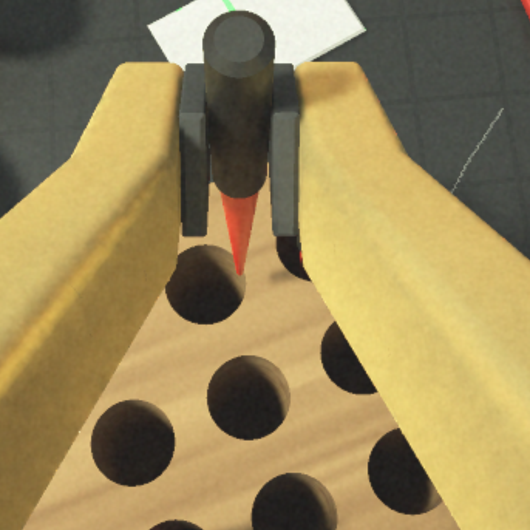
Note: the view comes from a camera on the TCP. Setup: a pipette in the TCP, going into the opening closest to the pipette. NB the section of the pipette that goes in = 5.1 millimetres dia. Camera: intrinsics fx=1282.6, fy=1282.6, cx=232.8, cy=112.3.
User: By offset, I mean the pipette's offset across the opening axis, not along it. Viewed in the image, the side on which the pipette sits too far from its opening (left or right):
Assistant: Right
